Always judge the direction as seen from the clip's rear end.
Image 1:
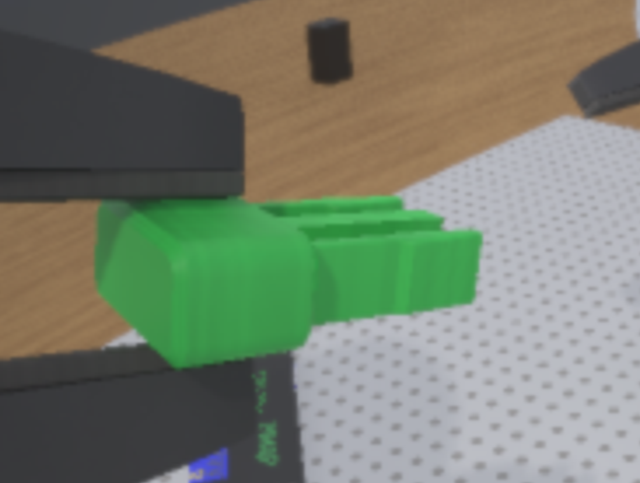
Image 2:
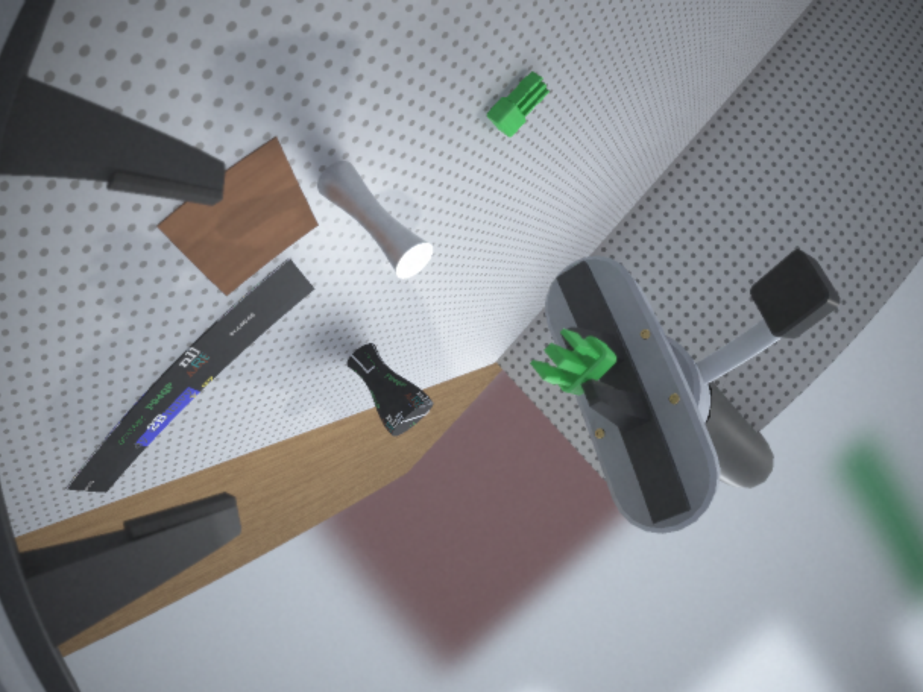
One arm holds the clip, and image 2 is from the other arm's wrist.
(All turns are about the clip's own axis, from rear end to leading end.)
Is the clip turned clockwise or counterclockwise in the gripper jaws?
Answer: Clockwise
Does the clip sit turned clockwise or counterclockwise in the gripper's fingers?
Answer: Clockwise
